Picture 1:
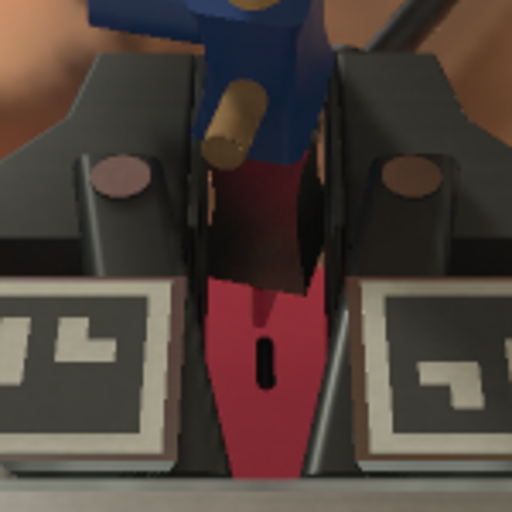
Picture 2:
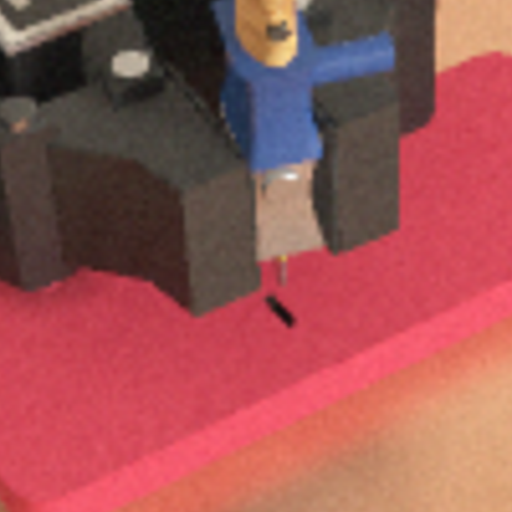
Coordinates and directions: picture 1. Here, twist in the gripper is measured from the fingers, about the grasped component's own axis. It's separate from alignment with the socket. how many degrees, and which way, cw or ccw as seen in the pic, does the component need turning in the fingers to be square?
15° ccw
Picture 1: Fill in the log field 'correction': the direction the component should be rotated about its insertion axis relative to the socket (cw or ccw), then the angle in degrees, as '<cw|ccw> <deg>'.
ccw 17
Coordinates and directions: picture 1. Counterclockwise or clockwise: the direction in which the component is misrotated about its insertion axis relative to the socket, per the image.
clockwise
